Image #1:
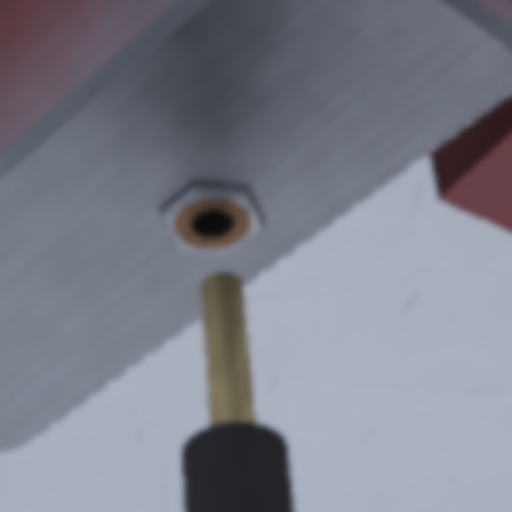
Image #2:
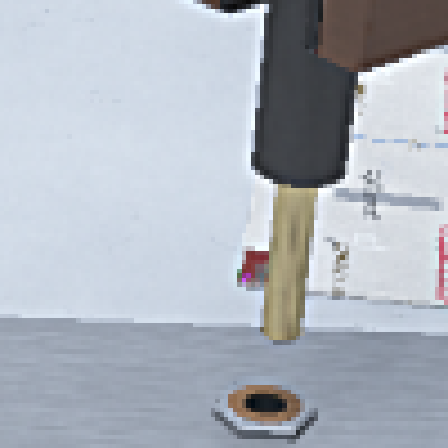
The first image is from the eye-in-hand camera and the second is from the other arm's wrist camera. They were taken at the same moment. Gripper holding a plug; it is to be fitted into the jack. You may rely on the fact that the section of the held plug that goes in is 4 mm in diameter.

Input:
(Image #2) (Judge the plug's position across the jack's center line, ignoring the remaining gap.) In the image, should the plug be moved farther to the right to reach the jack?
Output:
No
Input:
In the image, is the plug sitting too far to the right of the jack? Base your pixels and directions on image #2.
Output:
Yes
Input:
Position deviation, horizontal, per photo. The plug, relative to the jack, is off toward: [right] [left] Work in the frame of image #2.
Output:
Right
